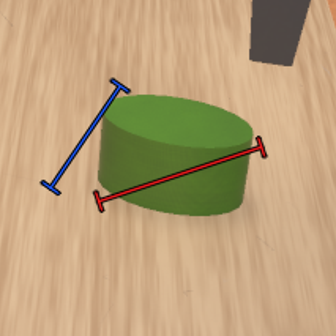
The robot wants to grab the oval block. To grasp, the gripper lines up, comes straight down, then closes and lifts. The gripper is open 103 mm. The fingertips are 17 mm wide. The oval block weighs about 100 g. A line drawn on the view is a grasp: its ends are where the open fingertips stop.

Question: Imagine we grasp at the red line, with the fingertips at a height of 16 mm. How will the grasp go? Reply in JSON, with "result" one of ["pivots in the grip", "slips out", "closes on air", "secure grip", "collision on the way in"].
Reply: {"result": "secure grip"}
